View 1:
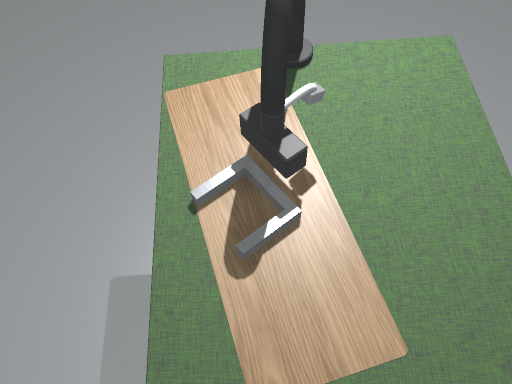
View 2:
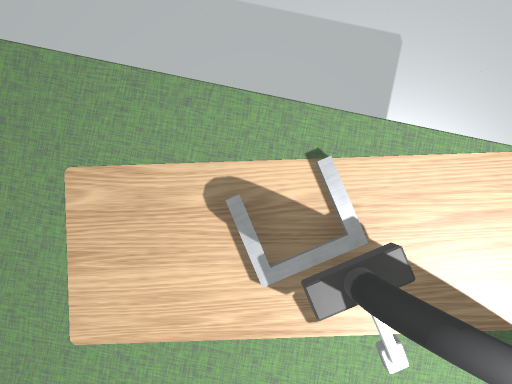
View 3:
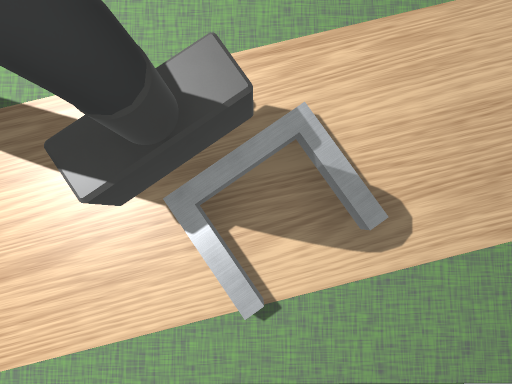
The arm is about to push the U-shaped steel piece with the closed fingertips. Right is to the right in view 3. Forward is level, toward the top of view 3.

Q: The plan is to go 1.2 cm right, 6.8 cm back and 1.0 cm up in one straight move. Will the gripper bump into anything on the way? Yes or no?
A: Yes
